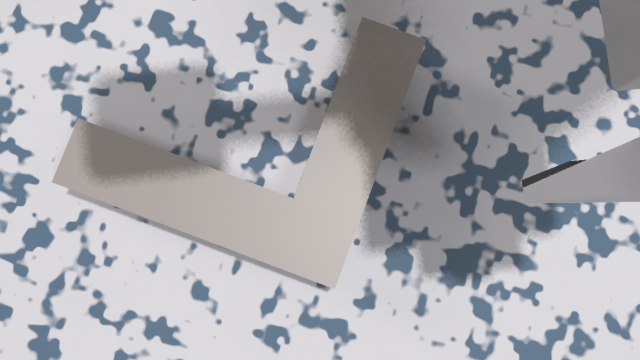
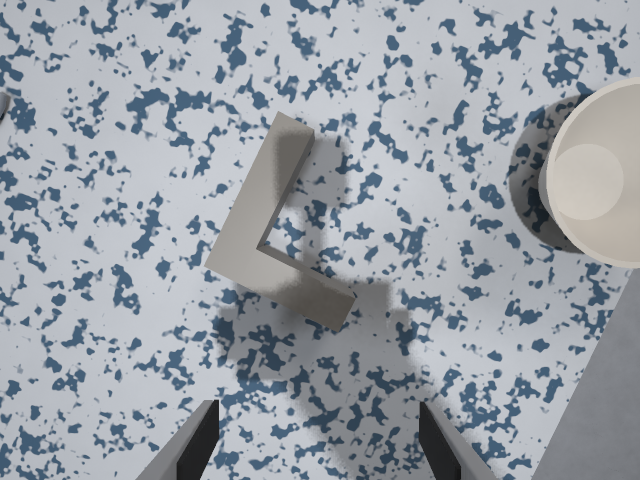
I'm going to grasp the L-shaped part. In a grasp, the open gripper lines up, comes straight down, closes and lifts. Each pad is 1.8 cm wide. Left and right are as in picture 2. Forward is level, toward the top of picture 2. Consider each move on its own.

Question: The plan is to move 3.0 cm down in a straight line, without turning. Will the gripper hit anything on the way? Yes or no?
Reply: No

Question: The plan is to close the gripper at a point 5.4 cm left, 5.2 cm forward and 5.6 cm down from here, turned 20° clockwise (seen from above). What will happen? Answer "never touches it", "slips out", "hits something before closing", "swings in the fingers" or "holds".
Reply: hits something before closing

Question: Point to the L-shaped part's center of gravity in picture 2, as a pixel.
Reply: (277, 235)

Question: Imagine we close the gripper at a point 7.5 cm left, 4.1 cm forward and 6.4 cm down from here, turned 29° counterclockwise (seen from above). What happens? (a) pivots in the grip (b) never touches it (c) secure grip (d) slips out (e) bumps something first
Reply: e

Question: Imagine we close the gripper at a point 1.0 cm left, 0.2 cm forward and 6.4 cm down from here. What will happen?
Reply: The fingers miss it, and close on air.

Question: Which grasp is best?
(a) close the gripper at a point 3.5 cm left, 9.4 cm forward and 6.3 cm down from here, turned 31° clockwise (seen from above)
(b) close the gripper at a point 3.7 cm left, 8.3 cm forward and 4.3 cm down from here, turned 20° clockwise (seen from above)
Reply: (a)

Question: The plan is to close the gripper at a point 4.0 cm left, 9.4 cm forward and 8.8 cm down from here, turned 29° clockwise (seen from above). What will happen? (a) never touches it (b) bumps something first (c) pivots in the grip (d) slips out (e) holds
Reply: b
